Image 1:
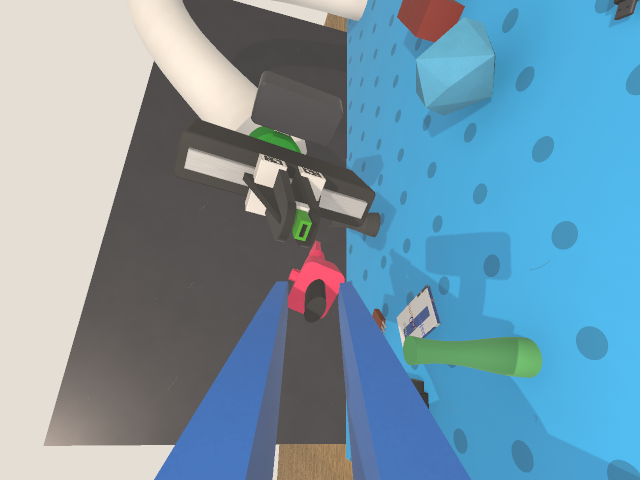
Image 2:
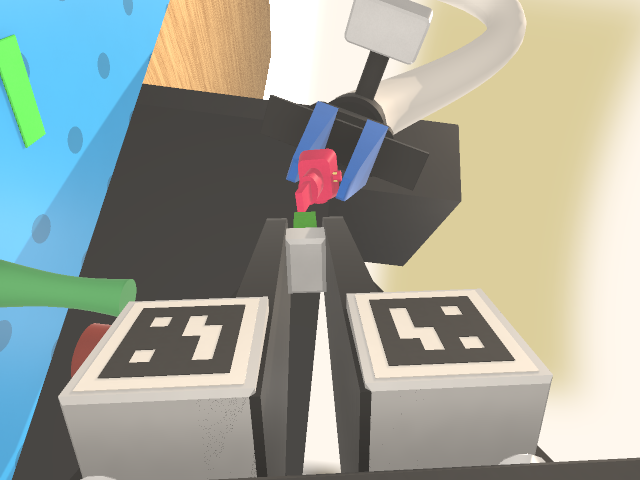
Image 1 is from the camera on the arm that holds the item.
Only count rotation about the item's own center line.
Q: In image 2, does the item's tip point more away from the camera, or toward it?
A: Toward
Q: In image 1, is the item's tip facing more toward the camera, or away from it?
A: Away
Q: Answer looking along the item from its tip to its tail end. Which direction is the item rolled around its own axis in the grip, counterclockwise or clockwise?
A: Counterclockwise
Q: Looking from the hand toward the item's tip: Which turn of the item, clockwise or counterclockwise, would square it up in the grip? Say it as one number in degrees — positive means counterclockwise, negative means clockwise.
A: +25.0
